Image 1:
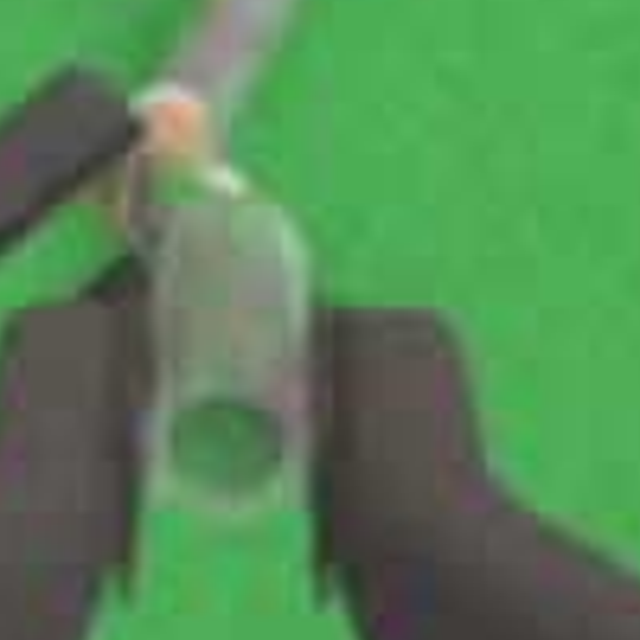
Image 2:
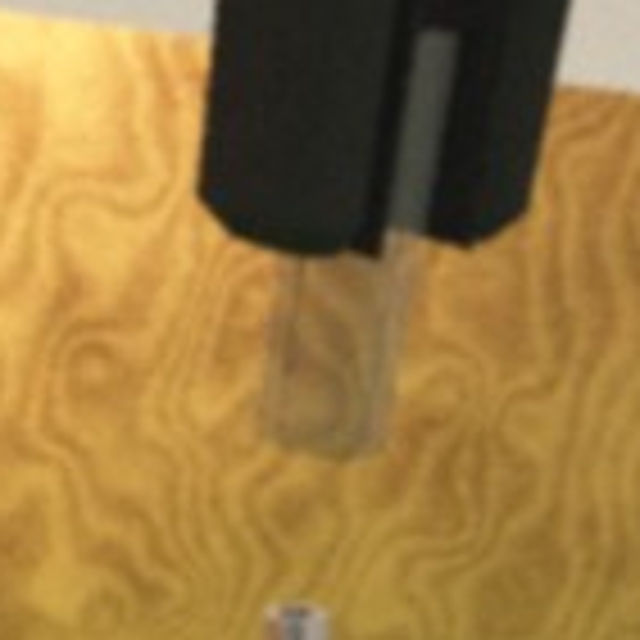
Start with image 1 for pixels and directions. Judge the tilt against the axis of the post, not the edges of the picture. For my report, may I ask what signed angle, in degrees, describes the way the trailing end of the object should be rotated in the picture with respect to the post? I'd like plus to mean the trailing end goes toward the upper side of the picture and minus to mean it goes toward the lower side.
+11.9°

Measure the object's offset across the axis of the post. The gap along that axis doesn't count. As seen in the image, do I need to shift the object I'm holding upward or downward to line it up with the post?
downward

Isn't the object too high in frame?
Yes

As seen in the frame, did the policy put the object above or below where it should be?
Above

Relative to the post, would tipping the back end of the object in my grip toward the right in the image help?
Yes

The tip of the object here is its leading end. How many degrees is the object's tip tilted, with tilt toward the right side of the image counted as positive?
2.2°

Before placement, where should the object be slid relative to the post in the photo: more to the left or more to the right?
It should be slid more to the left.

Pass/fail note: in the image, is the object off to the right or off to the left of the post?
Off to the right

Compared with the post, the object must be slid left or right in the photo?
Left
